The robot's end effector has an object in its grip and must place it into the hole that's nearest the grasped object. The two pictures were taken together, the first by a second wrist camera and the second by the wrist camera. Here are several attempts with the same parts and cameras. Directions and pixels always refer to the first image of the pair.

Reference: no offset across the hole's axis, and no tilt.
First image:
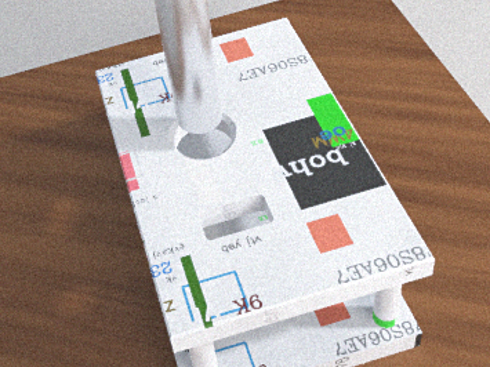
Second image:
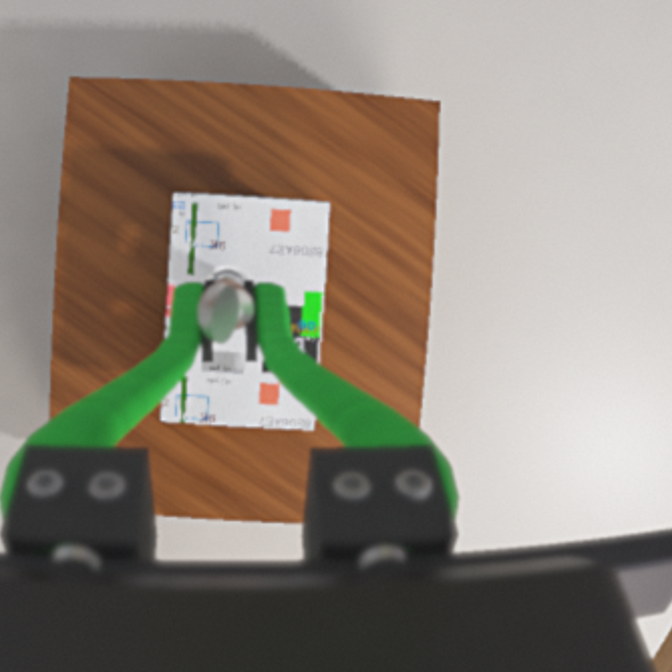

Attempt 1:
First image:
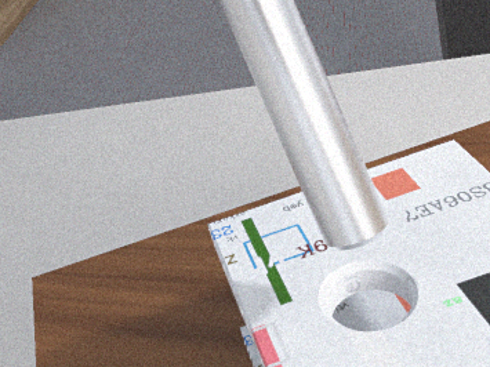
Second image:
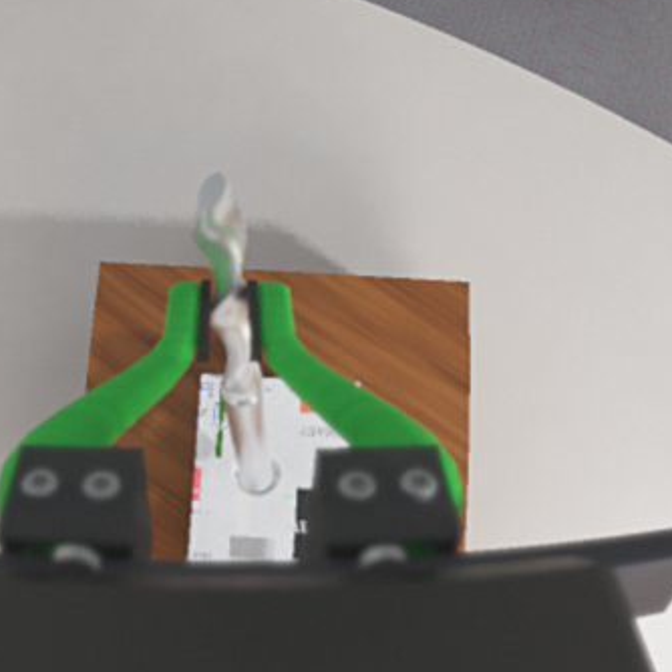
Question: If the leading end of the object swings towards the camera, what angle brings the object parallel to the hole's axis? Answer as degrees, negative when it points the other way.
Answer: -22.4
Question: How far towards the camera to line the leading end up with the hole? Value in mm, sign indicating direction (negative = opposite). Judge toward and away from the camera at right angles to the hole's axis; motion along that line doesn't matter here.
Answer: -1.7
